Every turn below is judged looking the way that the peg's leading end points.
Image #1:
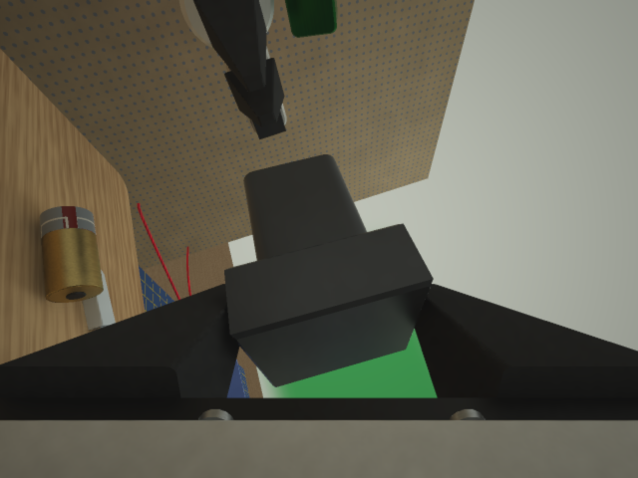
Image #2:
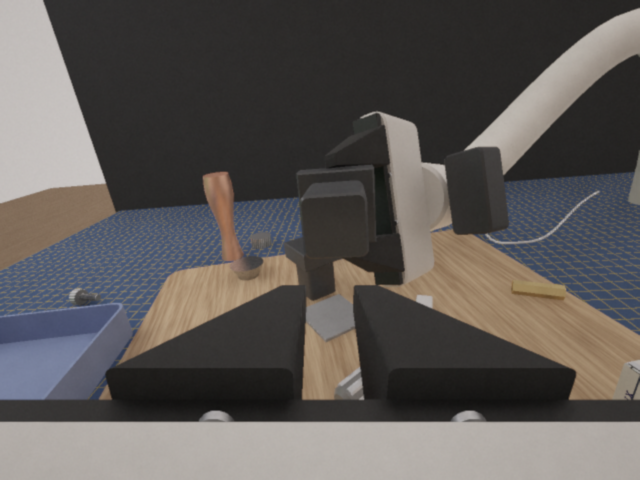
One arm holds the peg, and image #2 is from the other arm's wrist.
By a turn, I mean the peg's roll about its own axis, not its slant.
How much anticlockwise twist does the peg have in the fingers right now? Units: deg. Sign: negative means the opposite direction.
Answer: 5
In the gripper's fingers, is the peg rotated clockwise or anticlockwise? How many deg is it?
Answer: anticlockwise, 5°
